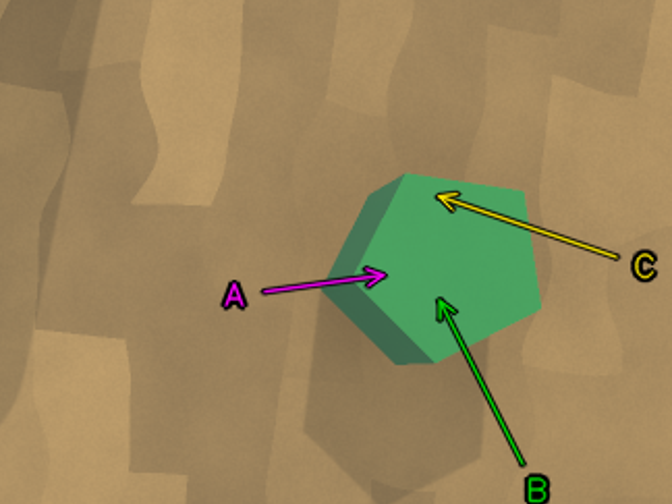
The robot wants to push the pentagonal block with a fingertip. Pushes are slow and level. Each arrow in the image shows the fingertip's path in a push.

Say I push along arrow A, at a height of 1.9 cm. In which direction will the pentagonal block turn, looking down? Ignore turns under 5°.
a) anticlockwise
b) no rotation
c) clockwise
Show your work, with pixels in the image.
The push goes from (264, 291) to (383, 275).
In the image, it goes mostly right.
The center of mass is at (429, 269). Projected to the push's height, it's at (440, 266).
The push's line passes through the center of mass.
Pushing right, through the center of mass, slides it with almost no turn.
Answer: b
